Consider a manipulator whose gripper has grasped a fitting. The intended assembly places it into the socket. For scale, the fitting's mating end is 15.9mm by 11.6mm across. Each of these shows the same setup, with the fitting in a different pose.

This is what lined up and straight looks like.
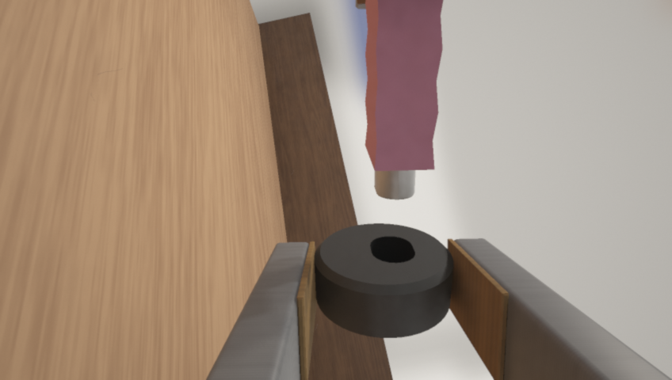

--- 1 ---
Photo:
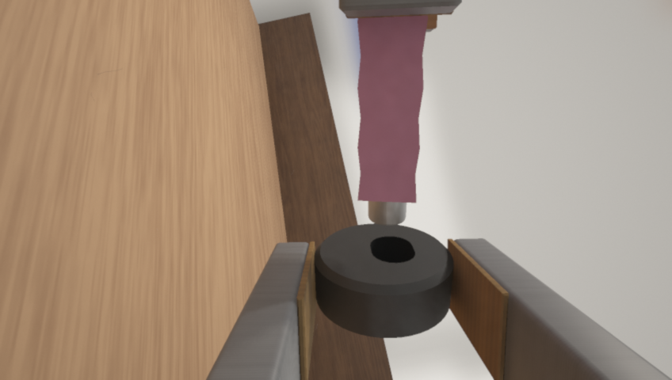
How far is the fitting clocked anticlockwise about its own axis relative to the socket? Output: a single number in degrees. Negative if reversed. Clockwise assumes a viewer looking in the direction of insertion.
-9.0
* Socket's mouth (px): (392, 248)
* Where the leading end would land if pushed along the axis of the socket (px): (386, 248)
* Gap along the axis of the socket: 11.9 mm

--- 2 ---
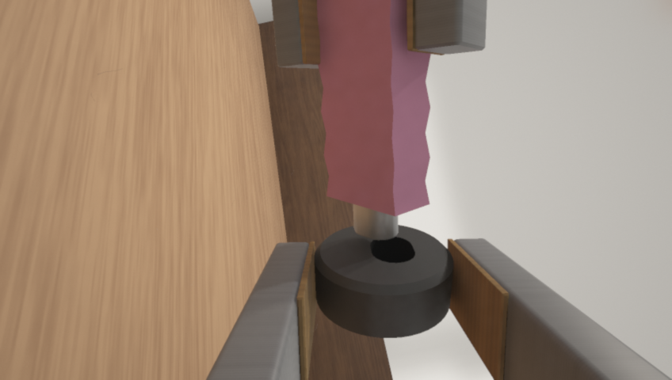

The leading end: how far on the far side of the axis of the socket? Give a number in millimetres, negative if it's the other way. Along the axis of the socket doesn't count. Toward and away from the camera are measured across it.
4.3

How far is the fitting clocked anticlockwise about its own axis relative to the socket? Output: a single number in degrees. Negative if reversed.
38.4
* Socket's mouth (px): (392, 248)
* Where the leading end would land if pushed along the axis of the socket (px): (375, 241)
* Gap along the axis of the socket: 3.7 mm

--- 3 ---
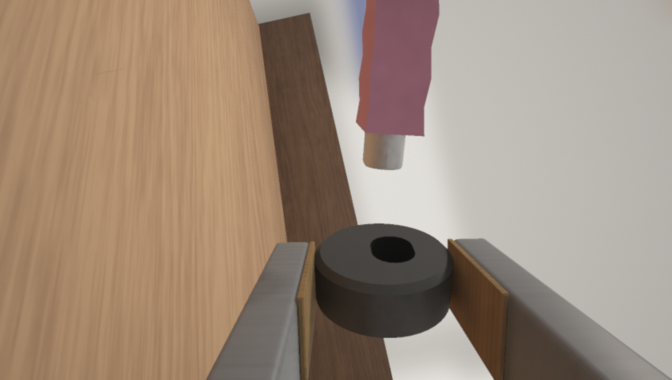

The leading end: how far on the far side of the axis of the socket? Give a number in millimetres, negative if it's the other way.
2.3

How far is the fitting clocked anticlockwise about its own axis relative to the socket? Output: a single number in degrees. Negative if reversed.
1.4
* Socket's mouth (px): (392, 248)
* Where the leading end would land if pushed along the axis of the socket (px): (380, 244)
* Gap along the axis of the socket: 27.4 mm

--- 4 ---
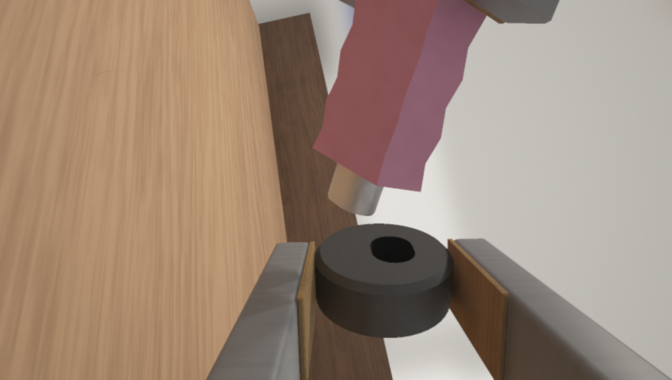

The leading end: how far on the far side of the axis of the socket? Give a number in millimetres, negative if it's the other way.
-9.7

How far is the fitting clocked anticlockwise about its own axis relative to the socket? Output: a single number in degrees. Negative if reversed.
31.8
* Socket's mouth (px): (392, 248)
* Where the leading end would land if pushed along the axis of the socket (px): (351, 262)
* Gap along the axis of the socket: 18.8 mm

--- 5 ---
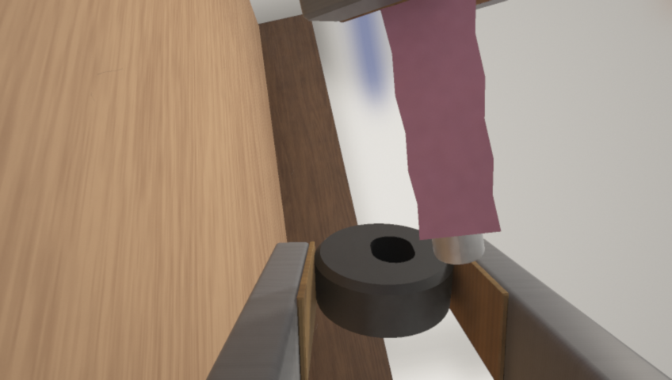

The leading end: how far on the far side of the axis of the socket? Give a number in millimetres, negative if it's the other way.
-22.1

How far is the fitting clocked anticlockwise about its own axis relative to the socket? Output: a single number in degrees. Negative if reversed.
-12.1
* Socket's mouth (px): (392, 248)
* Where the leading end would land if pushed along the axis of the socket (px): (453, 295)
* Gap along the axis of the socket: 13.5 mm

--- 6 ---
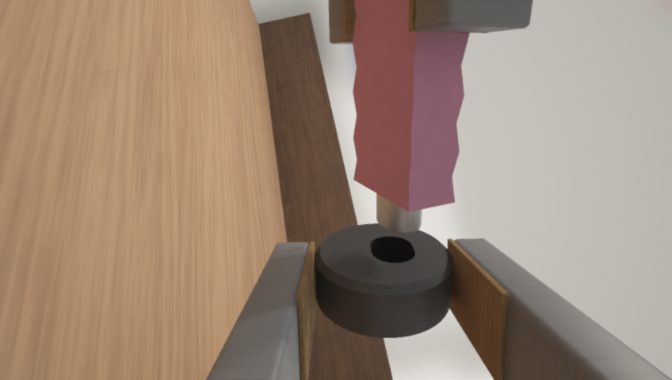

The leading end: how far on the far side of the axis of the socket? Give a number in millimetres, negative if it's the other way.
0.5

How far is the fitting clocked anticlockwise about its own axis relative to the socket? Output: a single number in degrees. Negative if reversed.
24.1
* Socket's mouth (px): (392, 248)
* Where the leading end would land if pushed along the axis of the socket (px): (397, 248)
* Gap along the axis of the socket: 8.8 mm

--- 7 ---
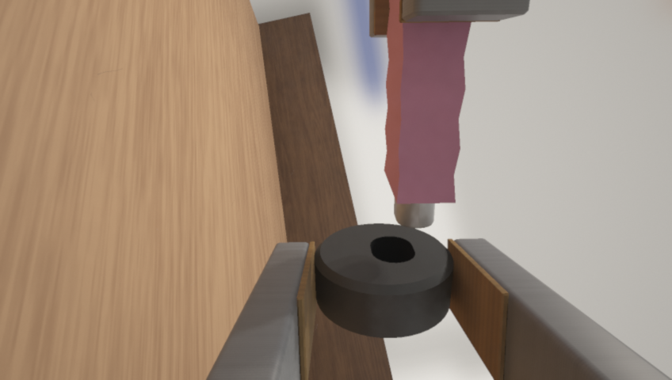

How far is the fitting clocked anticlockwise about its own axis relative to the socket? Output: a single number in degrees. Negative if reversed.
-1.2
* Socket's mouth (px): (392, 248)
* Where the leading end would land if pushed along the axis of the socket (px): (411, 248)
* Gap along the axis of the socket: 10.7 mm
